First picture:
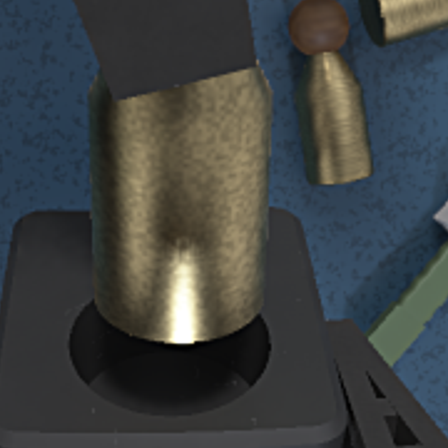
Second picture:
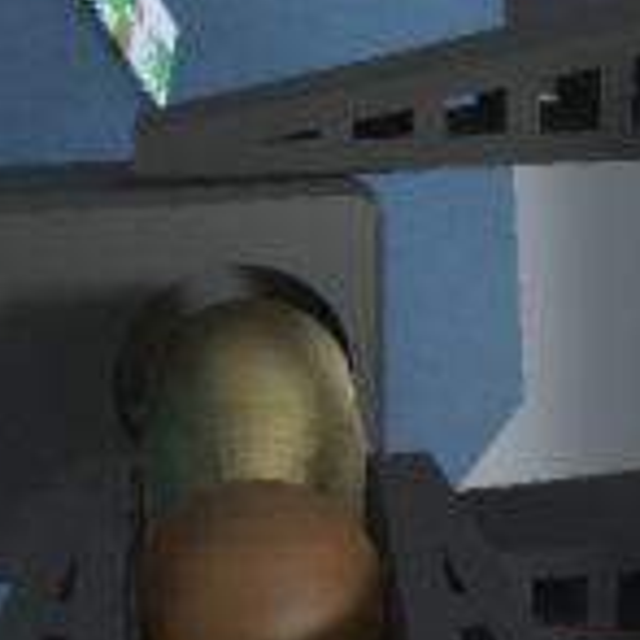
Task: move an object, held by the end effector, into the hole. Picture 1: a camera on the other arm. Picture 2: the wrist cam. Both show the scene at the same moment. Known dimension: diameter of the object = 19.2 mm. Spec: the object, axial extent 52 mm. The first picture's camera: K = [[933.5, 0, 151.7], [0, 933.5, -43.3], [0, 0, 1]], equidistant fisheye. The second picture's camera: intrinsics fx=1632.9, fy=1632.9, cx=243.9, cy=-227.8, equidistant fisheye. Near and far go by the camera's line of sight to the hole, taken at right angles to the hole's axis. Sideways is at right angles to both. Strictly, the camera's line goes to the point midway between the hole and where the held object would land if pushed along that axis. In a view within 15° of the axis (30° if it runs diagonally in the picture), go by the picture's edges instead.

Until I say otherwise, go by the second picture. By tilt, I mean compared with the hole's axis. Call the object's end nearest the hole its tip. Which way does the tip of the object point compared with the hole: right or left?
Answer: Right

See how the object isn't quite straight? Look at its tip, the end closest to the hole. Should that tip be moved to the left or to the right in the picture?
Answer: Left

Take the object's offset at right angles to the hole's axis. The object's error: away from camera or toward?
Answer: Toward the camera.
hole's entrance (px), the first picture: [169, 340]
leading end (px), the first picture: [179, 298]
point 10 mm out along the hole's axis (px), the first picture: [170, 279]
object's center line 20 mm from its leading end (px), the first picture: [180, 138]
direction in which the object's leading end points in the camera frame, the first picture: [0.01, 0.98, 0.20]
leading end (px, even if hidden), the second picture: [248, 393]
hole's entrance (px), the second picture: [234, 379]
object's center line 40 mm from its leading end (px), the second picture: [258, 577]
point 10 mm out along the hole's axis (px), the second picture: [254, 413]
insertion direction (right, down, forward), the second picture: [-0.19, 0.04, 0.98]
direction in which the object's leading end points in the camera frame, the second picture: [-0.02, 0.04, 1.00]
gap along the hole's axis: 7.1 mm
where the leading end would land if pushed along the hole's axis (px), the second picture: [233, 370]
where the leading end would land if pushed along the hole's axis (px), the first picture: [178, 340]

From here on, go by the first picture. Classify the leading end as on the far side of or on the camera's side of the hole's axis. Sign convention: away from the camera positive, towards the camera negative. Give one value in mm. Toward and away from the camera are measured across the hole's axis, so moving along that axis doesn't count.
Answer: 0.1
